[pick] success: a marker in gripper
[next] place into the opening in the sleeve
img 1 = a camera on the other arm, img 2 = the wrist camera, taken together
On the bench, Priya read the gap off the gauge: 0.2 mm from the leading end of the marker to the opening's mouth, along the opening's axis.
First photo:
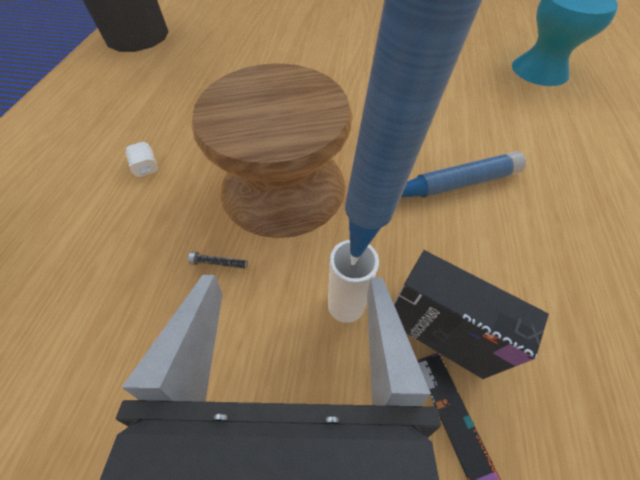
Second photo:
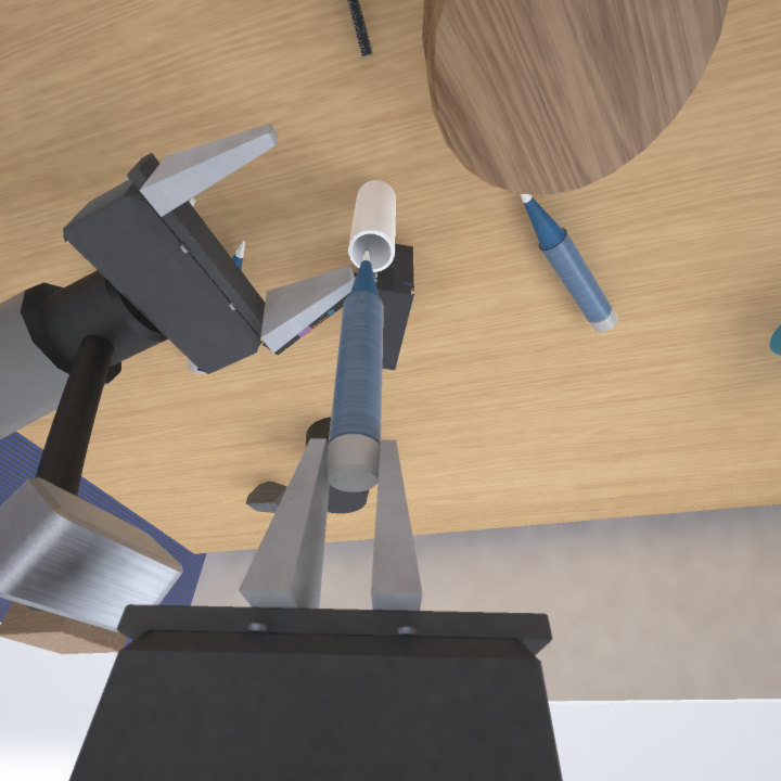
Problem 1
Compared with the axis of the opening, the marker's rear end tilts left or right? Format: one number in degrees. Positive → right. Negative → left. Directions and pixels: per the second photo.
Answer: 1

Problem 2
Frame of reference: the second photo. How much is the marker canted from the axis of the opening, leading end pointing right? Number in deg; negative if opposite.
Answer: -1

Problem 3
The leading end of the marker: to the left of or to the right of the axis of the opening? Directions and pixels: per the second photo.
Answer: Left

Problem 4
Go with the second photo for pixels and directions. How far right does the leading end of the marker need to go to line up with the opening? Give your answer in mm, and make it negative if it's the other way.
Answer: 2

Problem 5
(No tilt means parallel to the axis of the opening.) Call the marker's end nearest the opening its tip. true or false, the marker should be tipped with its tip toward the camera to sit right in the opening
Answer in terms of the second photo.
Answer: false

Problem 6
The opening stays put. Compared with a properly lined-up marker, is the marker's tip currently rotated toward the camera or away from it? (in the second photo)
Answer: The tip is rotated 3° toward the camera.

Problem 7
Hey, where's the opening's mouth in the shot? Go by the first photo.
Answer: (354, 259)

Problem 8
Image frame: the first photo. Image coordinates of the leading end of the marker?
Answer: (352, 263)

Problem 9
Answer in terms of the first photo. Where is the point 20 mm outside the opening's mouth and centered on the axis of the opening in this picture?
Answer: (358, 237)

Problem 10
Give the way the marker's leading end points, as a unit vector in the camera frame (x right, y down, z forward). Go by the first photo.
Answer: [-0.05, 0.53, 0.85]

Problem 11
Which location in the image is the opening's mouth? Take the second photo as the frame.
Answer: (371, 252)

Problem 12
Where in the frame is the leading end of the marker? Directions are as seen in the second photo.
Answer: (366, 252)

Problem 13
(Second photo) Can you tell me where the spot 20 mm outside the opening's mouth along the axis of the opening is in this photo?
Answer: (369, 274)

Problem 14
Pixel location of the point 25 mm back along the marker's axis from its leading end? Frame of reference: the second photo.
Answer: (364, 282)

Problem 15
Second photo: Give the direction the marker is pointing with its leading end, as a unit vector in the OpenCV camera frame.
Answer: [0.00, -0.77, 0.63]

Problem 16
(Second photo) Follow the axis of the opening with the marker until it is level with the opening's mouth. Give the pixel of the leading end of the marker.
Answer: (366, 252)

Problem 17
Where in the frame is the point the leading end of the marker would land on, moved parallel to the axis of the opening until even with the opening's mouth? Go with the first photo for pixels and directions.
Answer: (352, 263)
